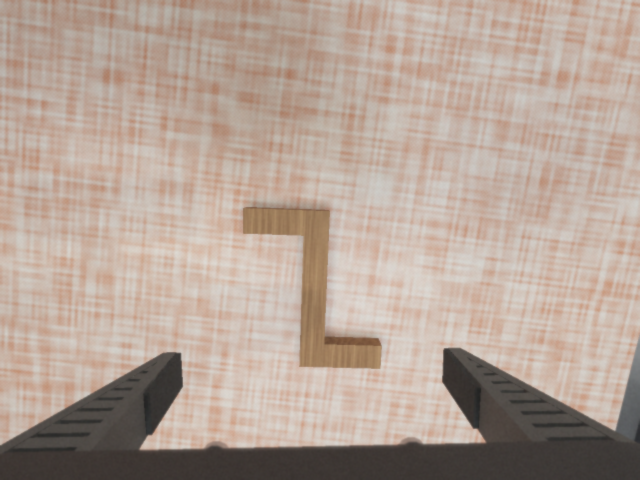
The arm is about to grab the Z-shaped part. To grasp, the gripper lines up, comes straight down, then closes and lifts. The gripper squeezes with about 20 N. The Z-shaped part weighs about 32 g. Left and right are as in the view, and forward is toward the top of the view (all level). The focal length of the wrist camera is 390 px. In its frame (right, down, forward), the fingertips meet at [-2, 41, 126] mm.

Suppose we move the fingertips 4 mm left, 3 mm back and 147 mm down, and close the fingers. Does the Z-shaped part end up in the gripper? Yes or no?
No

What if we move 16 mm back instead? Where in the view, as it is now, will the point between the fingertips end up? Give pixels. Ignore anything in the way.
[313, 413]

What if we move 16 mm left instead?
[263, 367]
